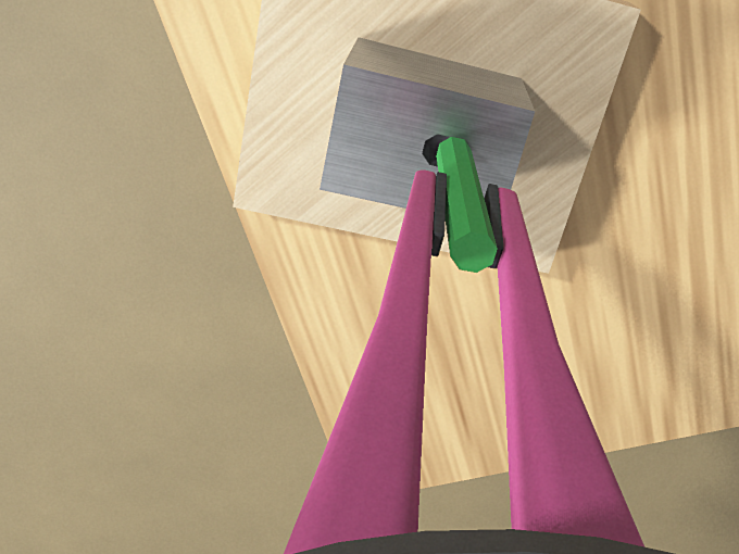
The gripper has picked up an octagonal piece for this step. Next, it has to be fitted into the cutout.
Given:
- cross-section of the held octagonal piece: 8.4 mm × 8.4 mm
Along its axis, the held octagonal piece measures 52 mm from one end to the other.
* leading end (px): (453, 153)
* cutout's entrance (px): (440, 151)
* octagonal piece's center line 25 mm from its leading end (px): (462, 193)
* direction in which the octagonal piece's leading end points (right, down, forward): [-0.11, -0.42, 0.90]

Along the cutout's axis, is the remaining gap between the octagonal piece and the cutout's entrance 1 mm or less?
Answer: yes
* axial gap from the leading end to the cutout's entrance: 0 mm
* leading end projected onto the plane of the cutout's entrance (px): (453, 152)

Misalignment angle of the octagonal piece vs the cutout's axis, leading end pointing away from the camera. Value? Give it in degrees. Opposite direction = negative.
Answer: -1

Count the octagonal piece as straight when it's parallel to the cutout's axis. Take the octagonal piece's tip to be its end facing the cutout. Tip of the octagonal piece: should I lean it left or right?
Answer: Right.

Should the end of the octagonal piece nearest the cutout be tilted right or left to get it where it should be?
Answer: right

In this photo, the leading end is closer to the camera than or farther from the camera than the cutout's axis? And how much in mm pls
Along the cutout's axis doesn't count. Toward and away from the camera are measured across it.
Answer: 0 mm
